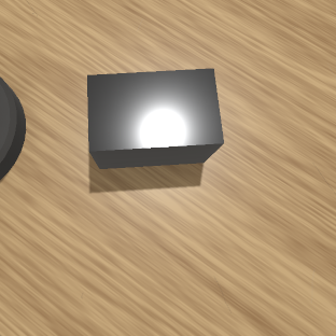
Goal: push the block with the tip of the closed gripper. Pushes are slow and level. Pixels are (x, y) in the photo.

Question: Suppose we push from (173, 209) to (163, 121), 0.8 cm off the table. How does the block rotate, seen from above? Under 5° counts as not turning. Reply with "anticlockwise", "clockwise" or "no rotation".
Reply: anticlockwise
